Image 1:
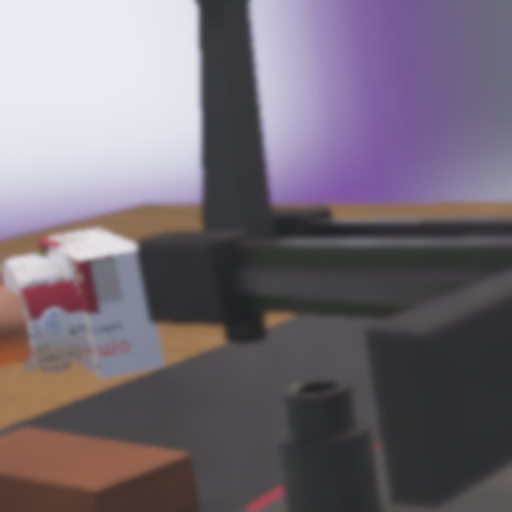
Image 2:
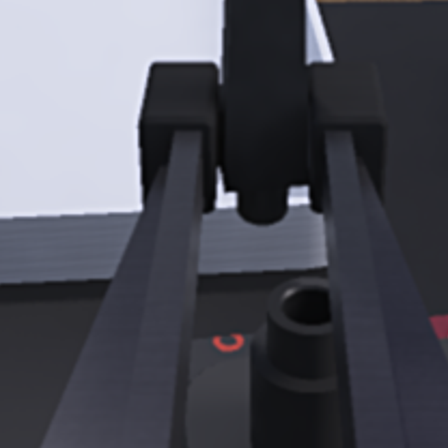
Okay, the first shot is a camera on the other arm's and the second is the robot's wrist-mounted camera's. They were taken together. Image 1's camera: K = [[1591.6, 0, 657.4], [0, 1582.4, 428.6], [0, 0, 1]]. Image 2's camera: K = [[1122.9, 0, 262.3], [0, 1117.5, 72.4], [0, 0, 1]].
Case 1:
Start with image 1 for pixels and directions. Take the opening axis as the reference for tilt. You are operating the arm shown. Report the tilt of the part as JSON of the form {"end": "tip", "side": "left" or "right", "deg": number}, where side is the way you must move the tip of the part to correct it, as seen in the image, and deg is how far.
{"end": "tip", "side": "right", "deg": 5}

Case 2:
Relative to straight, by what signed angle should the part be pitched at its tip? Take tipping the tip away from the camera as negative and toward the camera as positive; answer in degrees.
+4°

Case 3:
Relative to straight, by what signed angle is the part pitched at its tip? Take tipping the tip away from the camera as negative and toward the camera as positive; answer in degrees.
-4°

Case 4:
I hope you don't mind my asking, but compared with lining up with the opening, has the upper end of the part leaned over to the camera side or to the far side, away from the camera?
Camera side

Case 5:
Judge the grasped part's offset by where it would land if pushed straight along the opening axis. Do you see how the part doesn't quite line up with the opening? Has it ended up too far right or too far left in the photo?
It's ended up too far left.

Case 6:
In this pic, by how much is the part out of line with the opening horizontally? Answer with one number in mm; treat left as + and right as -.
+9 mm

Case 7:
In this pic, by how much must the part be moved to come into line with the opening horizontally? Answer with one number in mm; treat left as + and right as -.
-9 mm
